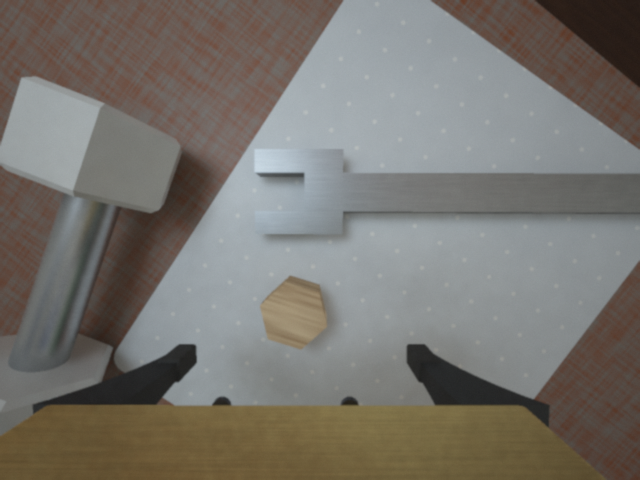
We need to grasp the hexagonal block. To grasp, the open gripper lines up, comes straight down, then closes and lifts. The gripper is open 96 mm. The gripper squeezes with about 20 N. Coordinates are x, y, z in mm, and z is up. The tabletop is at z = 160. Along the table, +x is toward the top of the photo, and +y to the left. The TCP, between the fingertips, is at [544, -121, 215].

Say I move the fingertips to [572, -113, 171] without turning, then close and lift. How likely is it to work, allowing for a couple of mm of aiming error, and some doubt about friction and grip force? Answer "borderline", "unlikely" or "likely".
unlikely

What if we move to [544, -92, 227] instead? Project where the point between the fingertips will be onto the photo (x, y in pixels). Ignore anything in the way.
[229, 368]

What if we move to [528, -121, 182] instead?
[306, 352]

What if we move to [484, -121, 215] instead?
[301, 478]

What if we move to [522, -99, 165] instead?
[275, 349]
